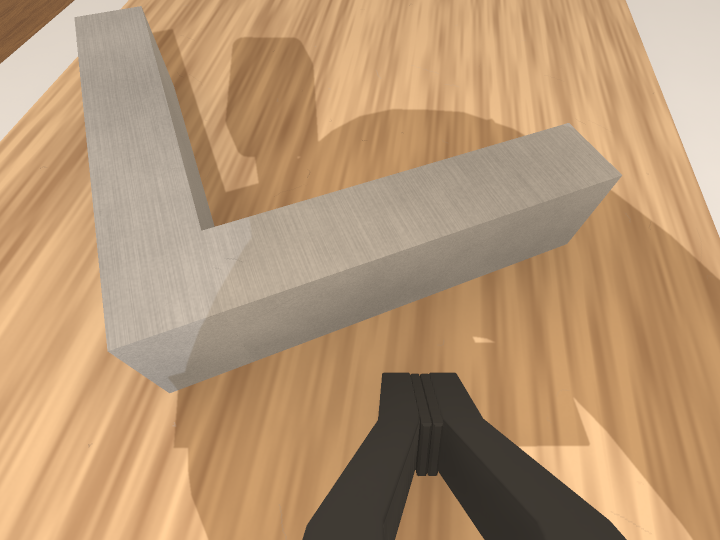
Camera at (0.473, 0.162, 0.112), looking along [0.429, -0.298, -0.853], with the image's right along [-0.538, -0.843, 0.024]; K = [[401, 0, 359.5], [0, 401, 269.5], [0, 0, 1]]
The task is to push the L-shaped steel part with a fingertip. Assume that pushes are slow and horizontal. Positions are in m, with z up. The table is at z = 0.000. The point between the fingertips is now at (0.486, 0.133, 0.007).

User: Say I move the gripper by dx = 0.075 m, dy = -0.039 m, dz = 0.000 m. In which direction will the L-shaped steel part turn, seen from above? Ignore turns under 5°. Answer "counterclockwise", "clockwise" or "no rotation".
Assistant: counterclockwise

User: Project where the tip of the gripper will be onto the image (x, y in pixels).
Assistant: (379, 163)

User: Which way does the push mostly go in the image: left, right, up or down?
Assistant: up

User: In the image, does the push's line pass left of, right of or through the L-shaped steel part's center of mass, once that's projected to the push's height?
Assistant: Right of it

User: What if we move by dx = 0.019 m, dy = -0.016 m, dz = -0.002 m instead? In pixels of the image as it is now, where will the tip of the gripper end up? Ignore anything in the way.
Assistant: (421, 312)

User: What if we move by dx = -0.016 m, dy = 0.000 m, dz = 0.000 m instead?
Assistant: (456, 452)
